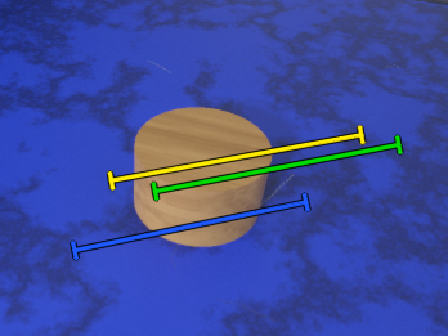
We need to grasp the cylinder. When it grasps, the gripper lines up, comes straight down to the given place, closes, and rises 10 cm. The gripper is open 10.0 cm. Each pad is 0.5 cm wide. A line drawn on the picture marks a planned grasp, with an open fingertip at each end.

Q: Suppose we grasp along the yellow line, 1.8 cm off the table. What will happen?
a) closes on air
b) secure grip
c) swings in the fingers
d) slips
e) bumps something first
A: b
